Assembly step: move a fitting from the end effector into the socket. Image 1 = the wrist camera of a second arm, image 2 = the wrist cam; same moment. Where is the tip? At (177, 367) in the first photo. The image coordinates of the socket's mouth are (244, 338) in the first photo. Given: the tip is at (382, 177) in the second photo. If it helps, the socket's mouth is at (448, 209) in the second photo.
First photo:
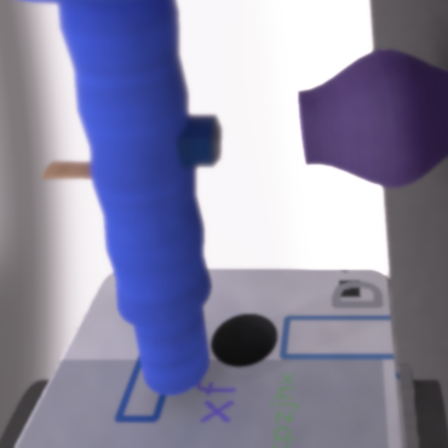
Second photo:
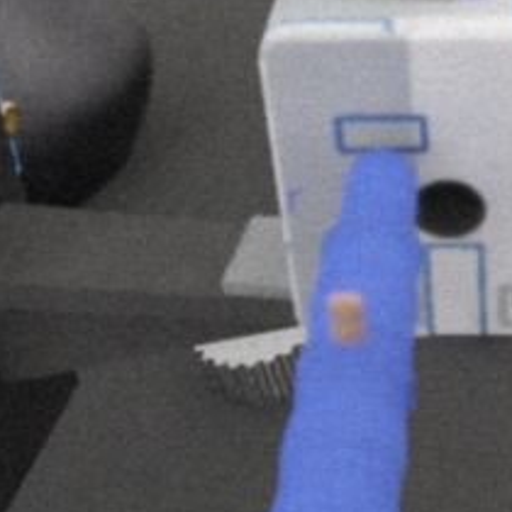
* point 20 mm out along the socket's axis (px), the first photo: (229, 181)
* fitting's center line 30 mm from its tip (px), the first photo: (132, 88)
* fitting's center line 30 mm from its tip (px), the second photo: (342, 466)
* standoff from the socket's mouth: 2.1 mm
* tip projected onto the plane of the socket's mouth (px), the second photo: (384, 162)
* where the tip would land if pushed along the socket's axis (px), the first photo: (179, 383)
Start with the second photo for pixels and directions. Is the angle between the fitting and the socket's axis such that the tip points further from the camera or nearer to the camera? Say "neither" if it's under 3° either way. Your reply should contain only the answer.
neither
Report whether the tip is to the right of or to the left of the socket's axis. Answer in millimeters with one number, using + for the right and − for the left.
-6.1
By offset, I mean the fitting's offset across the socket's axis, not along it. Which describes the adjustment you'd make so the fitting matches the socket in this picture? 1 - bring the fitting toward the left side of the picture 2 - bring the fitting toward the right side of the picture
2
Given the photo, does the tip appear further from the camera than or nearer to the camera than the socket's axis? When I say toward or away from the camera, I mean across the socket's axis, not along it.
nearer
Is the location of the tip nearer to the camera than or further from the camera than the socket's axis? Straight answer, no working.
nearer
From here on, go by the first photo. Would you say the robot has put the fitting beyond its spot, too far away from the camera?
No
